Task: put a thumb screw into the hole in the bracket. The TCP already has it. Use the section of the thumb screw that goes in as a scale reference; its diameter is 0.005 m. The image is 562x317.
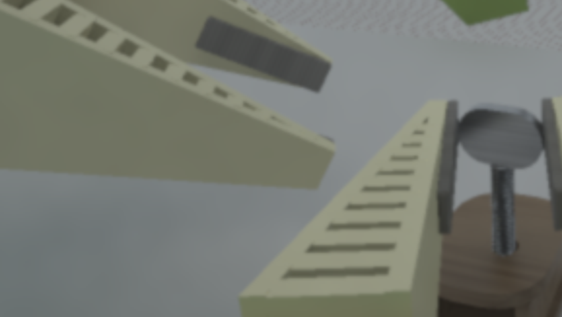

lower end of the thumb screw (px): (504, 249)
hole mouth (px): (505, 246)
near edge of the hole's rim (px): (506, 254)
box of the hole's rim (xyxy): [492, 238, 519, 254]
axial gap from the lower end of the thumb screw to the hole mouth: 1.4 mm
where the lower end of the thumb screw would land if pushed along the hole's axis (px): (504, 254)
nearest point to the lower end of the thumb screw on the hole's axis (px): (505, 240)

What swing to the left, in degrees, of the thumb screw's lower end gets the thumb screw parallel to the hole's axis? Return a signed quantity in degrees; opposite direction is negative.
-1

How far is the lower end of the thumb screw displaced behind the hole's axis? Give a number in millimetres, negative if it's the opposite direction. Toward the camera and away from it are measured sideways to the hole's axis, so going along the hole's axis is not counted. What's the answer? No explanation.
-3.0

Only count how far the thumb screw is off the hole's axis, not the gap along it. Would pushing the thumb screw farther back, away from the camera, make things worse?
No

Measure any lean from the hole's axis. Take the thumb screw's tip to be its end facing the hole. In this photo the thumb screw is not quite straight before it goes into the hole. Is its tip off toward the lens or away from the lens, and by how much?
Away from the lens, 3°

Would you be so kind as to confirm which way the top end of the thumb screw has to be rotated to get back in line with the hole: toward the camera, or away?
Away

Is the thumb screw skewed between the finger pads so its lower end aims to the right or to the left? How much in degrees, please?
0 degrees
